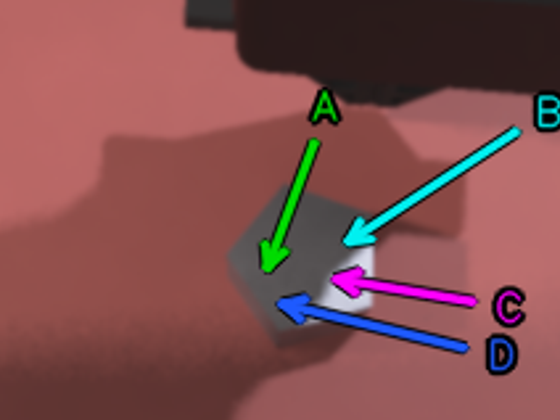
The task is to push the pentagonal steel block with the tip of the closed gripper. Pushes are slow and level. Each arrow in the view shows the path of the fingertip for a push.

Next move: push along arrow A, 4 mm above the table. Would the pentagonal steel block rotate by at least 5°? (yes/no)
yes
